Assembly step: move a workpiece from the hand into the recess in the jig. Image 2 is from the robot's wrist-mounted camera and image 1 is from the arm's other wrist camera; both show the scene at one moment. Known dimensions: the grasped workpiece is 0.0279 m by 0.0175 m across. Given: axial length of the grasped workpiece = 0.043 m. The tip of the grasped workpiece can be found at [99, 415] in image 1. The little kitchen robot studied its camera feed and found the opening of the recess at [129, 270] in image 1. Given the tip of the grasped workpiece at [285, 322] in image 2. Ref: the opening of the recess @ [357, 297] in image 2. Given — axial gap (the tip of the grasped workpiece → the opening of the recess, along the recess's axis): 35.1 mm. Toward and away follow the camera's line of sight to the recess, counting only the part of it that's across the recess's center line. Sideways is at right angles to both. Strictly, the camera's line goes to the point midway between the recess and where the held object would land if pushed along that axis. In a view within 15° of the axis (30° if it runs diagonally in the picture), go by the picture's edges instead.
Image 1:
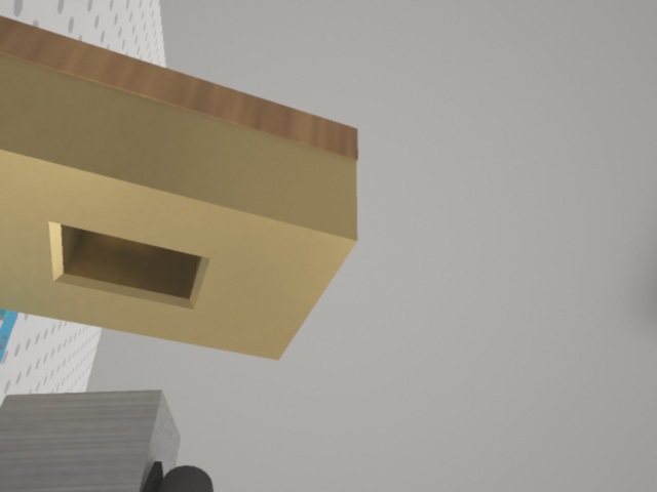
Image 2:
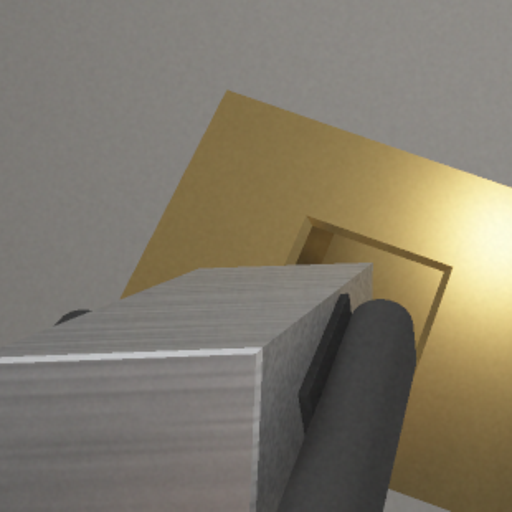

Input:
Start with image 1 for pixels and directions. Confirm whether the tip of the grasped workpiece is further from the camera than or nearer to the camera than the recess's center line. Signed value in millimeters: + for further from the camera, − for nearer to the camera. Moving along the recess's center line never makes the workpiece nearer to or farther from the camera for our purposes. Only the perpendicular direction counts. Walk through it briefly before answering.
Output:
Image 1: tip at [99, 415], recess at [129, 270]
Image 2: tip at [285, 322], recess at [357, 297]
Let g be the gap along the axis, d the offset away from image 1's camera, and s the offset to the right in image 1
s ≈ 3.1 mm
In image 1 it looks 28.2 mm out along the axis: 0.84 g + 0.54 d - 0.01 s = 28.2
In image 2 it looks 11.3 mm out along the axis: 0.21 g - 0.68 d + 0.7 s = 11.3
Solving: g = 35.2 mm, d = -2.5 mm
=> -2.5
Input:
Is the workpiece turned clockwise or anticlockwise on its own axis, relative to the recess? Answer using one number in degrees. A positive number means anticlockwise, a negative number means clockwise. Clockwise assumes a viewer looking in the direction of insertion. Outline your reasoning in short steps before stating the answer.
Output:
Across its tip, its midline runs from [28, 418] to [170, 413]
Matched to the recess, that would run from [22, 405] to [170, 425]
So it's rolled about 20° anticlockwise
=> 20
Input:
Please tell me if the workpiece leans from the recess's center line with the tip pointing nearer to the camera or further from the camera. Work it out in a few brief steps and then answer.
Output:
Tip at [99, 415]
10 mm back along its center line: [83, 467]
If it were straight, that would be at [82, 470]
The difference has a component of 2.5 px nearer to the camera
At about 1.5 px/mm, that's 2.5 / 1.5 = 1.7 mm
Its rear end leans asin(1.7 / 10) = 10° that way, so its tip points further from the camera
=> further
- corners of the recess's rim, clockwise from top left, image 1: [57, 228], [201, 260], [188, 304], [60, 278]
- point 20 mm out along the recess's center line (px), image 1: [104, 346]
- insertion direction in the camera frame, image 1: [0.02, -0.78, 0.63]
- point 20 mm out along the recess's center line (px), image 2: [333, 306]
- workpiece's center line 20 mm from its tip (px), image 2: [224, 366]
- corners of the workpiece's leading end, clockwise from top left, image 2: [202, 270], [370, 264], [369, 374], [196, 381]
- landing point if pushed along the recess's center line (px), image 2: [338, 302]
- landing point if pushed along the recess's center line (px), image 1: [144, 268]
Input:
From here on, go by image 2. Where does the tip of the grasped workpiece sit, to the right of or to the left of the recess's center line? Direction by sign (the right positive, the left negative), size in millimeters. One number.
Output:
-3.8
